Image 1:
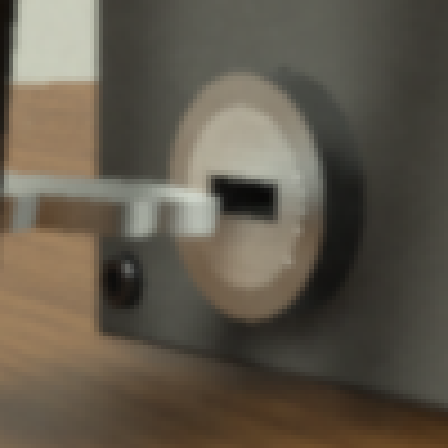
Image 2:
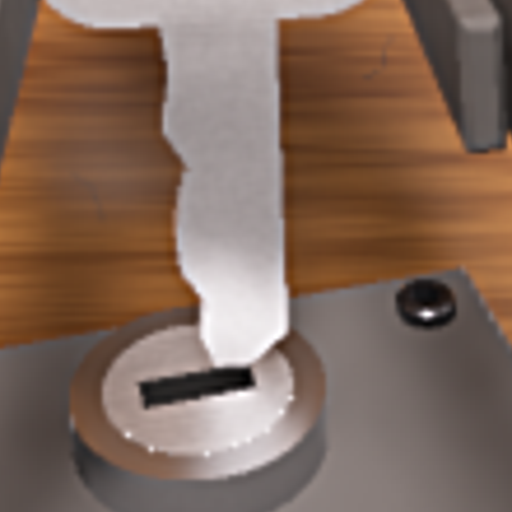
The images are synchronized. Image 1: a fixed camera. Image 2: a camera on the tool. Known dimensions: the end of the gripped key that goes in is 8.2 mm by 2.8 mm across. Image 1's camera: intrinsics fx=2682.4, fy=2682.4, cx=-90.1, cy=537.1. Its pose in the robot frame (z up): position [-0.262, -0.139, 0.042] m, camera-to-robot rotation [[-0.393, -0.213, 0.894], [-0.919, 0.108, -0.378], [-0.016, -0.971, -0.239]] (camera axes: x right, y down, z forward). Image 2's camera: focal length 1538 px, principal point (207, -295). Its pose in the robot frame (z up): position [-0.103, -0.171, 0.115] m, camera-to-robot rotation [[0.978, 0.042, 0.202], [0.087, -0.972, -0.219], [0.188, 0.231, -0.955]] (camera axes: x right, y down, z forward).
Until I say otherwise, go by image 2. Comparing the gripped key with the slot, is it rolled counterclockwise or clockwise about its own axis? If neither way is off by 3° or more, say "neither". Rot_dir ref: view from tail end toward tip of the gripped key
Clockwise
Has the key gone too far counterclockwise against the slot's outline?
No
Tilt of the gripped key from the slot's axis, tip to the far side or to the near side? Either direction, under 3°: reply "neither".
Far side
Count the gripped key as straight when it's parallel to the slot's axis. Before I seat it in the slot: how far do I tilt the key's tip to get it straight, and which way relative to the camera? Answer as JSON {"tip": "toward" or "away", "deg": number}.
{"tip": "toward", "deg": 7}
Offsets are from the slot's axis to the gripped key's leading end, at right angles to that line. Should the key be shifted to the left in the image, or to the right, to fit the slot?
It should be shifted to the left.
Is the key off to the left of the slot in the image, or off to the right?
It's off to the right.
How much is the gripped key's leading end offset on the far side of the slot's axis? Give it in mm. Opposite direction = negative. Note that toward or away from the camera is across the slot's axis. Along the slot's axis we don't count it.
+1.9
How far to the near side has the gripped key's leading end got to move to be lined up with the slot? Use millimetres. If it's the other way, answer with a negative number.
+1.9
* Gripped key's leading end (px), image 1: (206, 213)
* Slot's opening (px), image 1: (243, 197)
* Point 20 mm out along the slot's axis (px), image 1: (32, 217)
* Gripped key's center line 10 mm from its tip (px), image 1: (105, 207)
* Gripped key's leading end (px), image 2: (231, 351)
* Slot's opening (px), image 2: (197, 385)
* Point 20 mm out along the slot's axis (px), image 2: (179, 145)
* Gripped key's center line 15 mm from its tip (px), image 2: (223, 189)
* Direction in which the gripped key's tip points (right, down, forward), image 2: [0.05, 0.93, 0.36]
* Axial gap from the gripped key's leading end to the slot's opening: 1.2 mm
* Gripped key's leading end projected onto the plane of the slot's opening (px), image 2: (232, 366)
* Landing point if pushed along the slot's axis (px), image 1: (219, 212)
